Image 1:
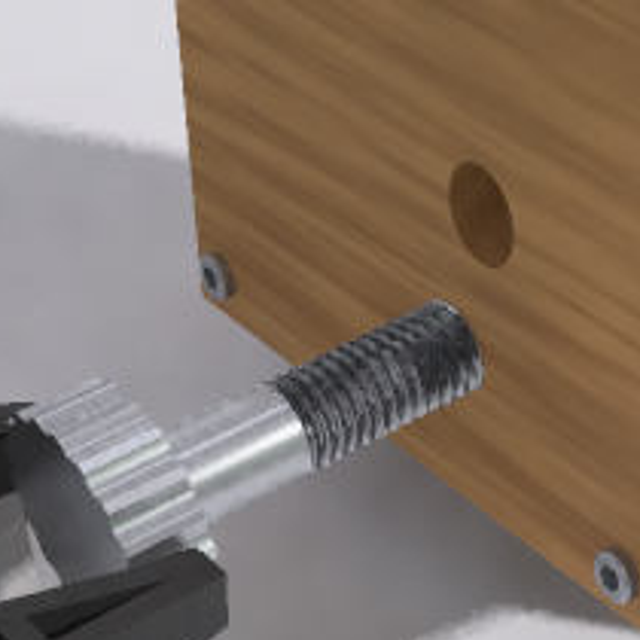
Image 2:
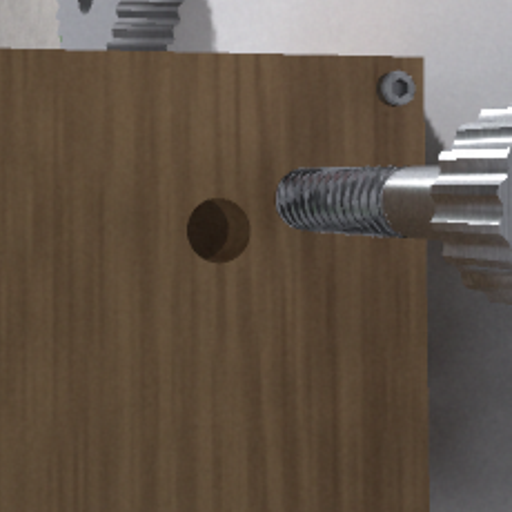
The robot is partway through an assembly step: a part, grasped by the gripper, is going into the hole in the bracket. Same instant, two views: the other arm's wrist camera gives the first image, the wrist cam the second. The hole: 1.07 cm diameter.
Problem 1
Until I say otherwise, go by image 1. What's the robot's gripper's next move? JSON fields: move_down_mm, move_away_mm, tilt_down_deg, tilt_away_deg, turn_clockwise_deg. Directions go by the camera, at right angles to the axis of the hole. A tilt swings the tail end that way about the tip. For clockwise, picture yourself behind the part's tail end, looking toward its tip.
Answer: {"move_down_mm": -10.9, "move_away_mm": -1.1, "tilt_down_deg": -5, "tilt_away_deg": -3, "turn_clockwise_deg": 0}
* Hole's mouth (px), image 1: [480, 215]
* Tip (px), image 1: [457, 343]
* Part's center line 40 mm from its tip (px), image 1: [112, 514]
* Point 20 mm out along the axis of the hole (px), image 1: [312, 275]
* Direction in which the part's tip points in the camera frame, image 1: [0.79, -0.47, 0.39]
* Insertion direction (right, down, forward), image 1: [0.79, -0.40, 0.46]
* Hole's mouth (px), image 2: [218, 230]
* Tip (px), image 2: [301, 199]
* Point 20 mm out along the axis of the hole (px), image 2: [293, 237]
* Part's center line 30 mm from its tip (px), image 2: [474, 203]
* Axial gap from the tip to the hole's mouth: 0.0069 m
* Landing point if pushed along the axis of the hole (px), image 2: [275, 198]
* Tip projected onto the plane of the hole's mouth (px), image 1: [513, 322]
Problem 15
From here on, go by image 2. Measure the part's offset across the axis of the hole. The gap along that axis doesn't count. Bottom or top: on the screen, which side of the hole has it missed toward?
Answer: top
